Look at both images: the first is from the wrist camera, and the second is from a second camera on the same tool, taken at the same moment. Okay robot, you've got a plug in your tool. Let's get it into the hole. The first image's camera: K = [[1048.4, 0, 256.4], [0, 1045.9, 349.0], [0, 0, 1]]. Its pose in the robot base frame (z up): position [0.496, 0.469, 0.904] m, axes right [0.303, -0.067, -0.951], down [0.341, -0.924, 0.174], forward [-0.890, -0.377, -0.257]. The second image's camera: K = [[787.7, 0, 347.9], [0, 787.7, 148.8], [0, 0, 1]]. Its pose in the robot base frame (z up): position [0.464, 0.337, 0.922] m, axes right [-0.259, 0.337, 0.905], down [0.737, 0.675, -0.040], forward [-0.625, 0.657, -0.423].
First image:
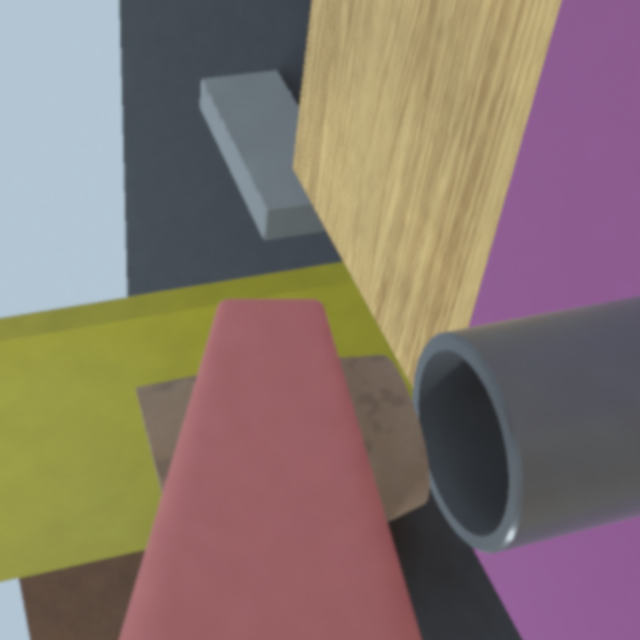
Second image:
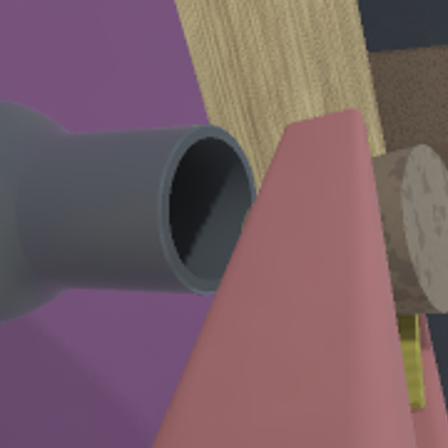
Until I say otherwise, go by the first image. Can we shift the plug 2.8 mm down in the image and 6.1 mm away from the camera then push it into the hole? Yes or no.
No. Swing the plug's back end 2.8° up in the image and 8.0° towards the camera, pivoting on its leading end. Then make that move, and push it straight in.
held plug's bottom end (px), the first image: (400, 429)
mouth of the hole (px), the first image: (460, 442)
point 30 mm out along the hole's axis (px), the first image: (201, 499)
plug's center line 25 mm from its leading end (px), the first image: (167, 491)
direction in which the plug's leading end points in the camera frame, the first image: [0.96, -0.24, 0.13]
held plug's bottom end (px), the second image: (272, 252)
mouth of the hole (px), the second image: (213, 208)
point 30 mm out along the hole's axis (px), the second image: (402, 206)
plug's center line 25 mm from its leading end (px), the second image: (432, 228)
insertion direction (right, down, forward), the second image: [-0.91, 0.04, 0.42]
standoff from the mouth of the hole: 9.0 mm
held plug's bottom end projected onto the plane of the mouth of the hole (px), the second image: (220, 251)
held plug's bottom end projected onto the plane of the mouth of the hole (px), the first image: (477, 412)
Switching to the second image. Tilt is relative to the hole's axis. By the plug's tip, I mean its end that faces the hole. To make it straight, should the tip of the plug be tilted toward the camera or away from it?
The tip should be tilted 1.8° toward the camera.
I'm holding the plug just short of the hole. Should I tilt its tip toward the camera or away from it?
Toward the camera.
